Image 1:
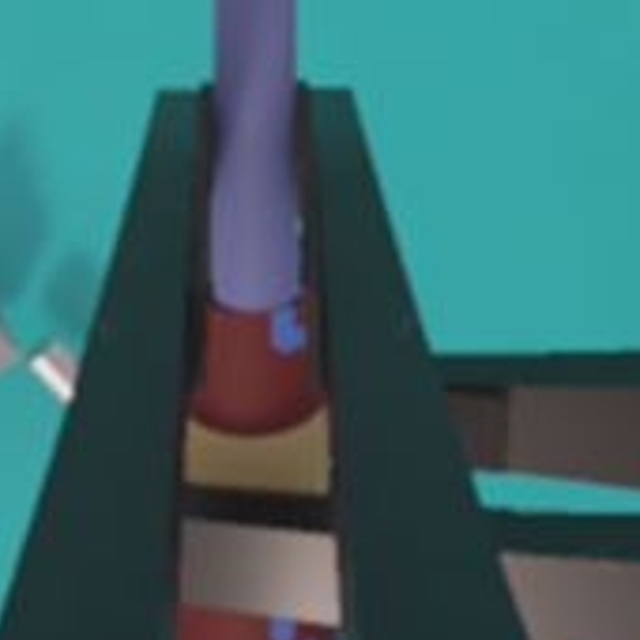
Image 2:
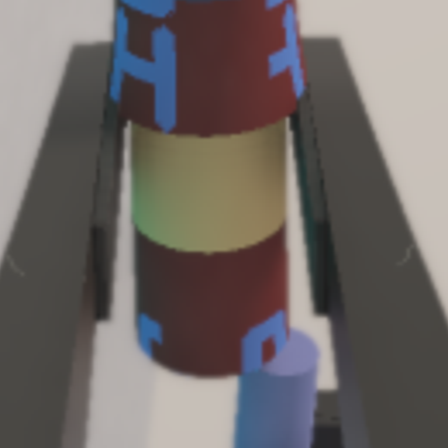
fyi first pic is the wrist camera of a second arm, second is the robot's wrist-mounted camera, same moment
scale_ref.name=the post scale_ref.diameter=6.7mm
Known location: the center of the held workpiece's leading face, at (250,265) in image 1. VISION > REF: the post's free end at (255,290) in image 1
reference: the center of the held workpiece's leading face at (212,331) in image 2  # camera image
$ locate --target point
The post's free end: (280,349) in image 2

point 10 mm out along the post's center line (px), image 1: (255,407)
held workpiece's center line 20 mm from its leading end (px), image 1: (252,474)
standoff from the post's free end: 0.7 mm
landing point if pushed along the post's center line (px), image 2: (211,338)
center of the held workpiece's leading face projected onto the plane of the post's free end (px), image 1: (250,257)
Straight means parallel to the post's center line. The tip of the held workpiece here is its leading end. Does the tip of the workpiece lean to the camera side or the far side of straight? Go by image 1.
It leans to the camera side, by 5°.
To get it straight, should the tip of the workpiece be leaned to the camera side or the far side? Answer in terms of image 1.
Lean it 5° to the far side.
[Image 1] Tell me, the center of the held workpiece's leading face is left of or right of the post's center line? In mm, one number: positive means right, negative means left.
-0.4
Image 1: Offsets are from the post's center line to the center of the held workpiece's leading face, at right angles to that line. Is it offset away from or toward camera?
Away
